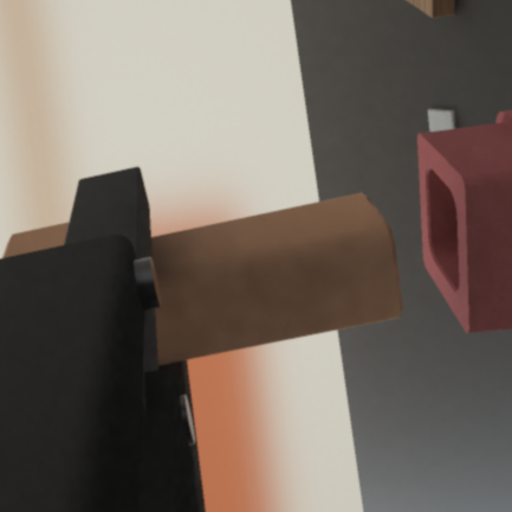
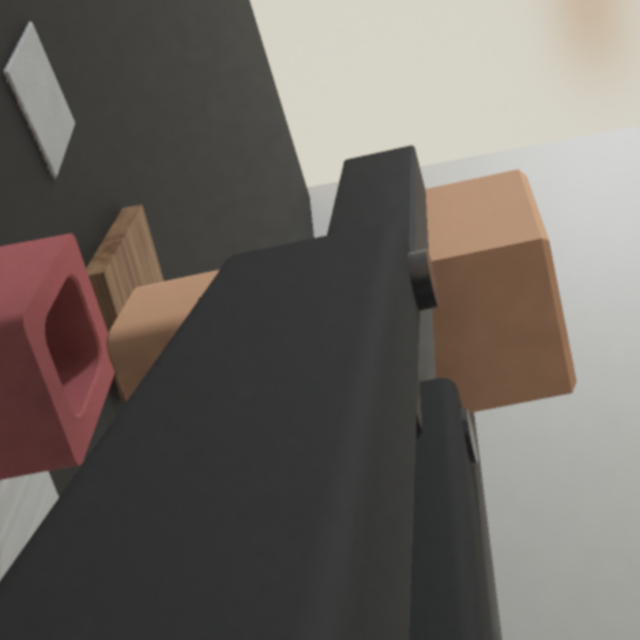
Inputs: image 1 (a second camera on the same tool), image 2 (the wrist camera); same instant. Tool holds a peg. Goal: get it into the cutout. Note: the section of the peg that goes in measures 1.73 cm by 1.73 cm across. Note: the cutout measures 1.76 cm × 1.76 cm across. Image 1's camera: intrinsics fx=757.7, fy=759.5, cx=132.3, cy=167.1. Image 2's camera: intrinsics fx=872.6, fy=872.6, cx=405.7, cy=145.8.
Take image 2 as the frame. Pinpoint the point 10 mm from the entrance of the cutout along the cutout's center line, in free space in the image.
(138, 331)

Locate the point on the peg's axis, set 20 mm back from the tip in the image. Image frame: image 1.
(264, 276)

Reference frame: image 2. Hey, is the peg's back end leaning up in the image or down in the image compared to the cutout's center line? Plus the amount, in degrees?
1 deg up

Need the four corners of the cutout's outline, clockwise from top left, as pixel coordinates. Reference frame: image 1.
(425, 163), (455, 198), (459, 296), (429, 252)

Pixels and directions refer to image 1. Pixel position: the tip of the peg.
(383, 252)

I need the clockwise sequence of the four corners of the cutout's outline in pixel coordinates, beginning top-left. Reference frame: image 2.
(73, 268), (104, 356), (78, 424), (41, 328)

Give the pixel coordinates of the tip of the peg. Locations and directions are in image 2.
(137, 357)

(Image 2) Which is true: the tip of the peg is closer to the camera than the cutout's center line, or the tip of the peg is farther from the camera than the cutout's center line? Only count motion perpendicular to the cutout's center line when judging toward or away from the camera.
closer

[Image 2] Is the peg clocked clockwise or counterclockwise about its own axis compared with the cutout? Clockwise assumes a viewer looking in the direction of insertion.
clockwise

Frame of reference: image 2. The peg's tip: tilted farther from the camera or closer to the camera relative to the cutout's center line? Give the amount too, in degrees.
6 deg farther

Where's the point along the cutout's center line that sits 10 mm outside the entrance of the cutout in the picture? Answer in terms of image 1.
(382, 233)

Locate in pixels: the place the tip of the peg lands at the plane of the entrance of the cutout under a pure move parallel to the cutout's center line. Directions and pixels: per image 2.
(62, 371)

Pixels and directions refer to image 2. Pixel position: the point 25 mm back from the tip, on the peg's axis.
(296, 325)

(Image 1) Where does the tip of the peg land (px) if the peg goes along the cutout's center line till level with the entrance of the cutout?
(454, 245)

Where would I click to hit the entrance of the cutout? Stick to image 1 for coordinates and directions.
(441, 227)

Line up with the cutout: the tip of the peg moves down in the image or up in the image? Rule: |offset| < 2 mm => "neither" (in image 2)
up

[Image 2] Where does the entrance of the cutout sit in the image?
(75, 343)

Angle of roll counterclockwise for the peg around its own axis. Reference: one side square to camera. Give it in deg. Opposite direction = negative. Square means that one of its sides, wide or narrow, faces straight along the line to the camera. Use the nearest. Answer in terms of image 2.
30

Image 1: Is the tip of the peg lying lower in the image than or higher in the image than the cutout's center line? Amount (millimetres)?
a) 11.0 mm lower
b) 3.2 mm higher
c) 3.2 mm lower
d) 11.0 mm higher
c

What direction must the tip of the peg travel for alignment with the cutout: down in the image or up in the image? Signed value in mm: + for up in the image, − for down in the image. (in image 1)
3.2

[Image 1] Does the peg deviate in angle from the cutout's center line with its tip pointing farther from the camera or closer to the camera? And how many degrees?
3 deg farther

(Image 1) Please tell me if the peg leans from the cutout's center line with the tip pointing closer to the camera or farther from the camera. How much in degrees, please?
3 deg farther
